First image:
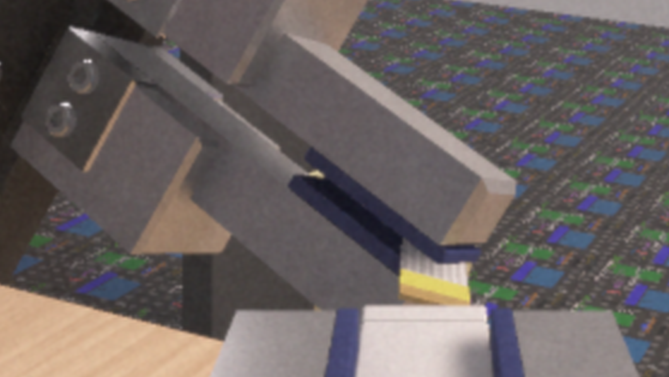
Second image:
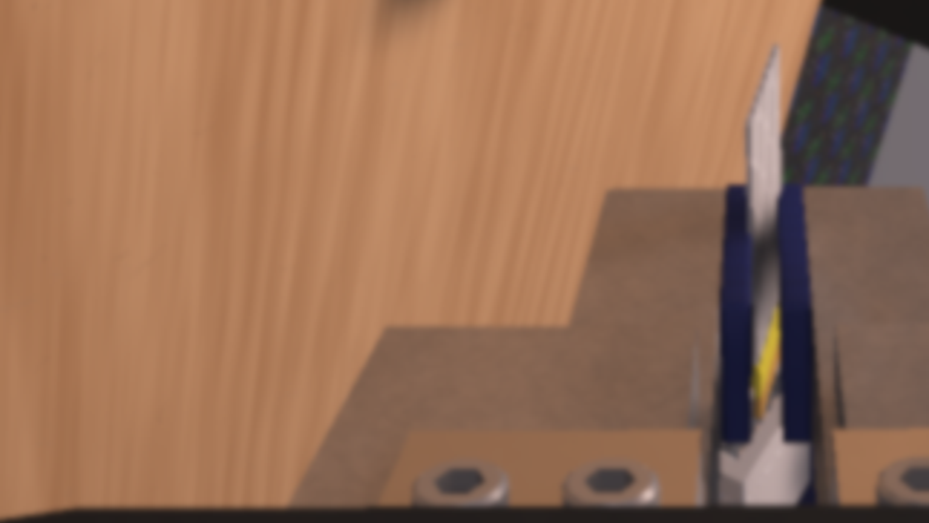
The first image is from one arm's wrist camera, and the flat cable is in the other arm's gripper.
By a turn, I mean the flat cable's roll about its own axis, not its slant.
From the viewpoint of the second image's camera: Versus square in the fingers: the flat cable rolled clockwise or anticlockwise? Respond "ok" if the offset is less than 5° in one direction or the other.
Clockwise
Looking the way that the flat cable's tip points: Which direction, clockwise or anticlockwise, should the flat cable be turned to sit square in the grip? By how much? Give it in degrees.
Anticlockwise, 15°
